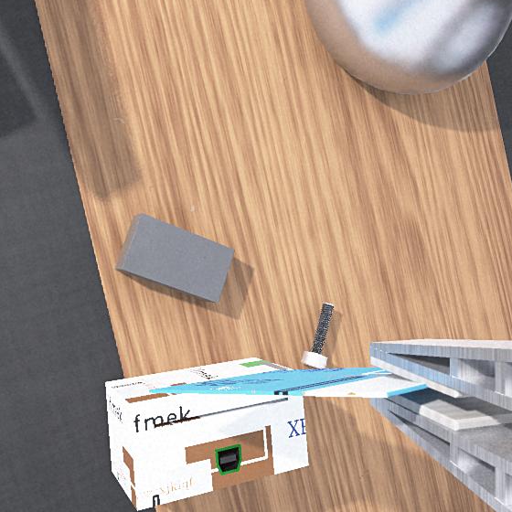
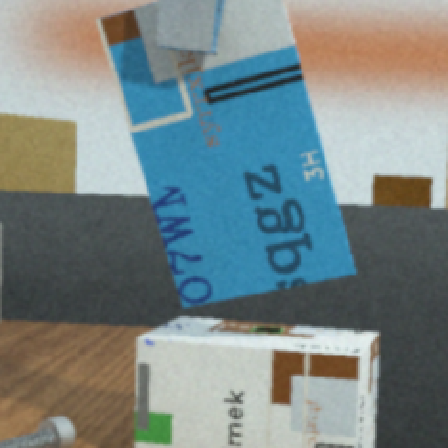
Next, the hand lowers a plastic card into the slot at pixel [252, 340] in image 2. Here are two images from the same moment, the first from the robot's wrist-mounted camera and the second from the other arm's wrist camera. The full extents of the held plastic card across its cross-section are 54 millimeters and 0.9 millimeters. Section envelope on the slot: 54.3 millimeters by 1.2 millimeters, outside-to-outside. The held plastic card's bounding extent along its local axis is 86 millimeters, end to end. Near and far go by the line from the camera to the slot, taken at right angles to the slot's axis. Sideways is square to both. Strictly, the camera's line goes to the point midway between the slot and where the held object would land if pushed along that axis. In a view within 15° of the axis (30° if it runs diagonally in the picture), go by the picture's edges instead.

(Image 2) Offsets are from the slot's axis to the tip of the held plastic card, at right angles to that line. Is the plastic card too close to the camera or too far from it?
Too close
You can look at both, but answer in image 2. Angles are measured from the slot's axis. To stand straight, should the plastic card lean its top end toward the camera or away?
away
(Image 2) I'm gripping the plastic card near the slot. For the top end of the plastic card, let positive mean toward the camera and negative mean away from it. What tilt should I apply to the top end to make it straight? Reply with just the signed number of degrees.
-3
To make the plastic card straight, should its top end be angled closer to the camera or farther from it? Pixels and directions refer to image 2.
It should be angled farther from the camera.
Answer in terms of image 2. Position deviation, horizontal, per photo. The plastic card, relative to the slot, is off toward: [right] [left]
Right
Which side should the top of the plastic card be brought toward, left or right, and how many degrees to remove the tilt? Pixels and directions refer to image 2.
Right, 17°
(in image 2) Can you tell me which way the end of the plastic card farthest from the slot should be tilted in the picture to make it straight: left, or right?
Right
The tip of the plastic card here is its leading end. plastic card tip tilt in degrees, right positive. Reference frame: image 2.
17
